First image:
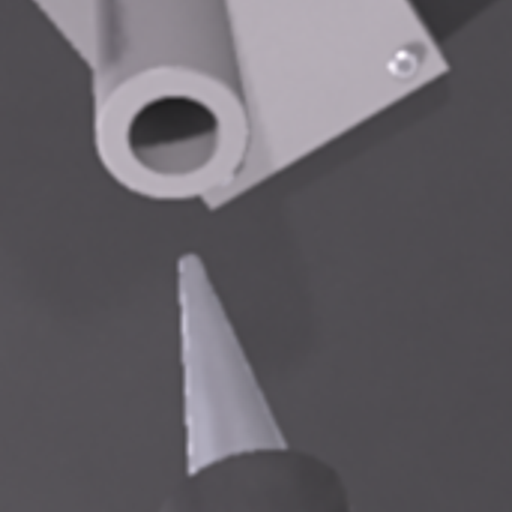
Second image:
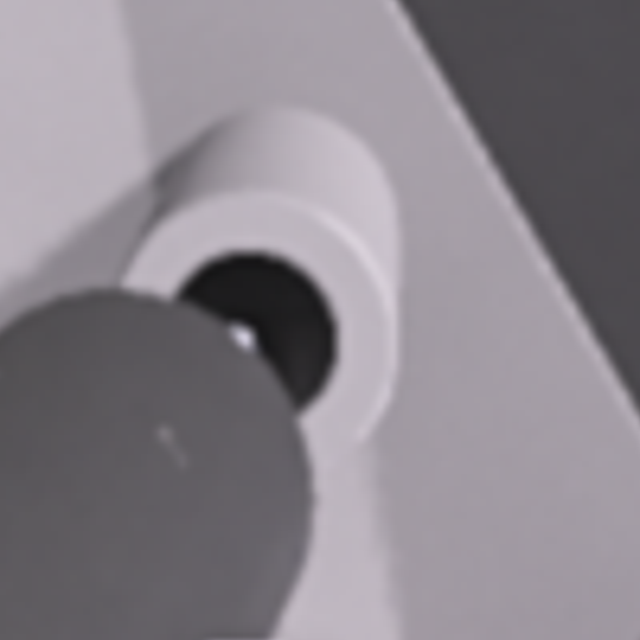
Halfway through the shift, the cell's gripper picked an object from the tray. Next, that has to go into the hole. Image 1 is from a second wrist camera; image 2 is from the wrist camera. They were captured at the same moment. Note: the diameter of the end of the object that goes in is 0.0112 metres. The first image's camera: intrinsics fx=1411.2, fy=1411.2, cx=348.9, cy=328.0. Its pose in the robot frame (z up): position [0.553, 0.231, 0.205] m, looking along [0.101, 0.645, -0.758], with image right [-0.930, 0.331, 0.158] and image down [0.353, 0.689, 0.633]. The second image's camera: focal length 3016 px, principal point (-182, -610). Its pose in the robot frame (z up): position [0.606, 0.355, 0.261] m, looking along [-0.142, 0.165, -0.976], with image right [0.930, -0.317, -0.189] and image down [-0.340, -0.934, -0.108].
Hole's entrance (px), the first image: (174, 136)
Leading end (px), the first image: (189, 262)
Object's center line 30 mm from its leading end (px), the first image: (236, 448)
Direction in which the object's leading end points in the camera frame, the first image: [-0.23, -0.65, 0.73]
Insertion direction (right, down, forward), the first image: [-0.16, -0.63, 0.76]
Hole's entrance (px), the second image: (251, 337)
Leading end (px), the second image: (233, 348)
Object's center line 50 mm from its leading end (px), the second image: (80, 538)
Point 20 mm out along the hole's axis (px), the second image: (235, 403)
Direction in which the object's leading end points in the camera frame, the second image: [0.26, 0.14, 0.95]
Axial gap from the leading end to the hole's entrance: 21.4 mm
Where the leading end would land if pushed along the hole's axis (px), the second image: (250, 283)
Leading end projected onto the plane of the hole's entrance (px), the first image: (177, 160)
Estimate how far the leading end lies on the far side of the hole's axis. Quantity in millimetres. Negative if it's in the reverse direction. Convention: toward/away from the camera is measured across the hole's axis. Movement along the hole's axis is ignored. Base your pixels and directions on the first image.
+3.5
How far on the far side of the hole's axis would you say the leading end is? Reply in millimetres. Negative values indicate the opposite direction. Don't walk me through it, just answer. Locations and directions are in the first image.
+3.5
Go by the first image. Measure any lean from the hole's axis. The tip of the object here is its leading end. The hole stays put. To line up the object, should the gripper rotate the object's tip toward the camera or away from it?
Rotate the tip 1.8° away from the camera.
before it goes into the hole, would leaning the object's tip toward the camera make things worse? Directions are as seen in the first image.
yes
